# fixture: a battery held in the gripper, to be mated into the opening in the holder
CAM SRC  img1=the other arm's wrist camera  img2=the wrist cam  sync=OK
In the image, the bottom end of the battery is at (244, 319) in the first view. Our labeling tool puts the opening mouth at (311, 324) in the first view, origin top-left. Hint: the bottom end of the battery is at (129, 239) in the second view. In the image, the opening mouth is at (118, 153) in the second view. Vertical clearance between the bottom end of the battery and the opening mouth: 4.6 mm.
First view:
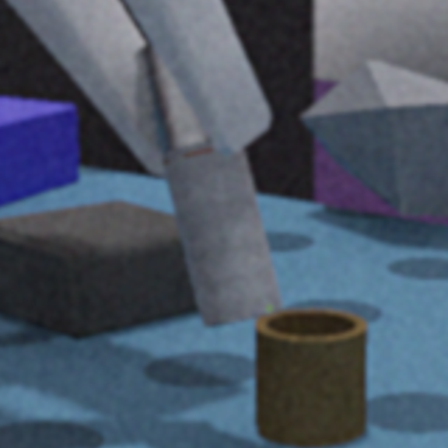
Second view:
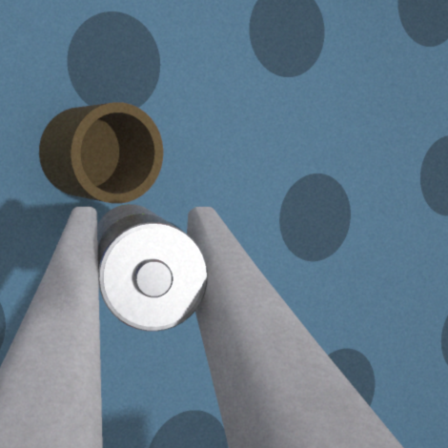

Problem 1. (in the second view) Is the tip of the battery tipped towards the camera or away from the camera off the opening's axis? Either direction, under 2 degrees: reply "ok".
away
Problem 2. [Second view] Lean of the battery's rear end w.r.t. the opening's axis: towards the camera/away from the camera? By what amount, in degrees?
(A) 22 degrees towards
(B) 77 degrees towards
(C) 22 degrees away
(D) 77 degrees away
A
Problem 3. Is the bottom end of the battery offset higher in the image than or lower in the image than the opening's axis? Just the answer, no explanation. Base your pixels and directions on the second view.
lower
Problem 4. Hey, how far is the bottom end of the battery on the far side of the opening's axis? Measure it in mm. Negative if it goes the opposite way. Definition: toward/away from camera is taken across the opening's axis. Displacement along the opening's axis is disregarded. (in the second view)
3.7
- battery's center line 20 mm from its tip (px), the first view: (216, 210)
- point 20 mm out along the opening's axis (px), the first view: (311, 220)
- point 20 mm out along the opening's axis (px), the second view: (164, 155)
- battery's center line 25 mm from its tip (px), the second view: (138, 254)
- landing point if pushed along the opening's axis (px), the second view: (120, 236)
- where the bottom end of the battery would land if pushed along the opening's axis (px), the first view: (244, 344)
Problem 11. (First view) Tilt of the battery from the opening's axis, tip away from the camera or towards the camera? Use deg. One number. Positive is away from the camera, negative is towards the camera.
-18
